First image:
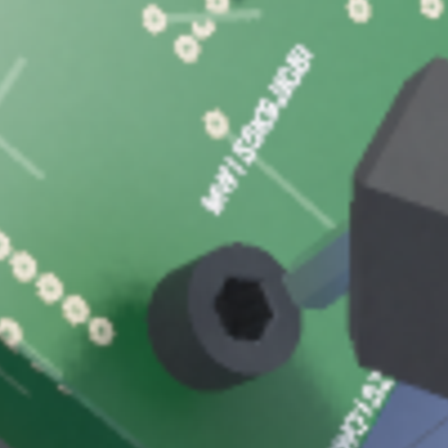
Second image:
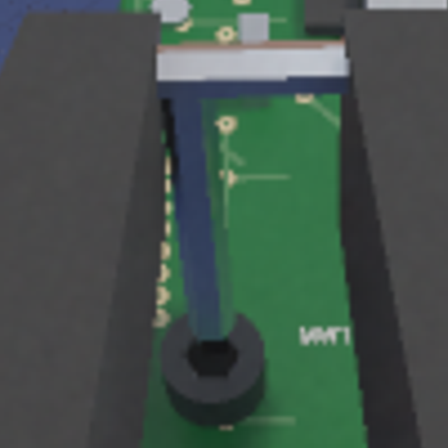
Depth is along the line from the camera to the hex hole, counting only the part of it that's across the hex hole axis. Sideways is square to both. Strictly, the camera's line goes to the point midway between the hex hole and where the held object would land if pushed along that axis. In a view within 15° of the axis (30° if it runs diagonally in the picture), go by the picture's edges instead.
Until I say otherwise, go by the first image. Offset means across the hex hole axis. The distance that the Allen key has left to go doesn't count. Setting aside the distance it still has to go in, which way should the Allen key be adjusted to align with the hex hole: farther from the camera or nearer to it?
Nearer
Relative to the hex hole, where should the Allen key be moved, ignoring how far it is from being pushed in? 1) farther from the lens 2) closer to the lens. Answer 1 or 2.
2
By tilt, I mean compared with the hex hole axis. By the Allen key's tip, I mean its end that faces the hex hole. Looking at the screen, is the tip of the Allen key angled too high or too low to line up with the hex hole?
Too low
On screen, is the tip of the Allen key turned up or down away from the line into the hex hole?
down
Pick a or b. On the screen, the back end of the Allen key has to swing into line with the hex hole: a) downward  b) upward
a
